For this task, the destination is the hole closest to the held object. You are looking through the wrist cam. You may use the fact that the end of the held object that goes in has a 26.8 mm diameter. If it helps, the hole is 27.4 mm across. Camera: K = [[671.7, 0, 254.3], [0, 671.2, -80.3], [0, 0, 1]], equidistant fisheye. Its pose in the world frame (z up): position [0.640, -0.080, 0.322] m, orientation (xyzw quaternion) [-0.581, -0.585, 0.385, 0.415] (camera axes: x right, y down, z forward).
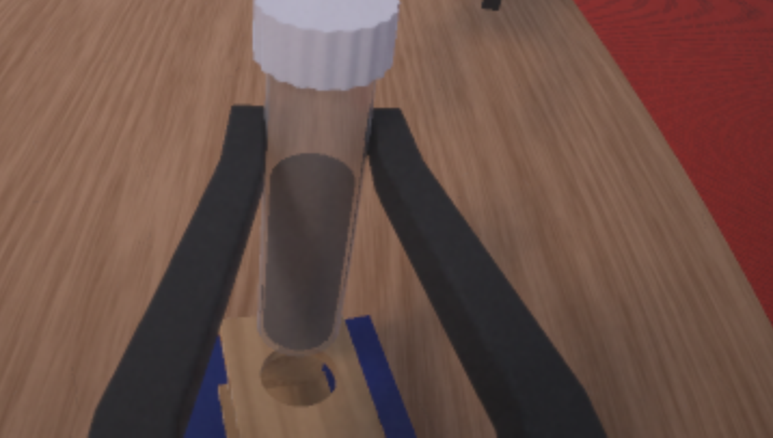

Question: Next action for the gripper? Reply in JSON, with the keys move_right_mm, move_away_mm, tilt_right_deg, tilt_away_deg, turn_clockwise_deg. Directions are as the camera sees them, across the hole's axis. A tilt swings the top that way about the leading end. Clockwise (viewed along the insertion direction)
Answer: {"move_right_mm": 3.1, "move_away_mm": -2.5, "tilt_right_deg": 2, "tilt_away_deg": -2, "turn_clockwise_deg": 0}
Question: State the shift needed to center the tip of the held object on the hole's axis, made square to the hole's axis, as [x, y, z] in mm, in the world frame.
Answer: [3.0, 2.6, 0.0]
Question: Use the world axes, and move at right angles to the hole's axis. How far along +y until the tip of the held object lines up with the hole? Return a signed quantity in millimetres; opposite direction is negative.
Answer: +2.6
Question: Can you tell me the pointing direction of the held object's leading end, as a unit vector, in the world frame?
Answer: [0.04, 0.02, -1.00]
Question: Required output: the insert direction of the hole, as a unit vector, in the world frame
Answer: [0.00, 0.00, -1.00]
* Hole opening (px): [299, 374]
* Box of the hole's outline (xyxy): [260, 344, 337, 406]
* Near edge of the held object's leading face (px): [293, 354]
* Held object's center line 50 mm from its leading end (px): [308, 222]
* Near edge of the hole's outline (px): [294, 406]
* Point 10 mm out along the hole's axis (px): [301, 360]
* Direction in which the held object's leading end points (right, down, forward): [-0.02, 0.95, 0.32]
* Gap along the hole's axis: 28.1 mm
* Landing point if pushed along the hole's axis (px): [291, 368]
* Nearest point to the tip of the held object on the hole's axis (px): [306, 333]
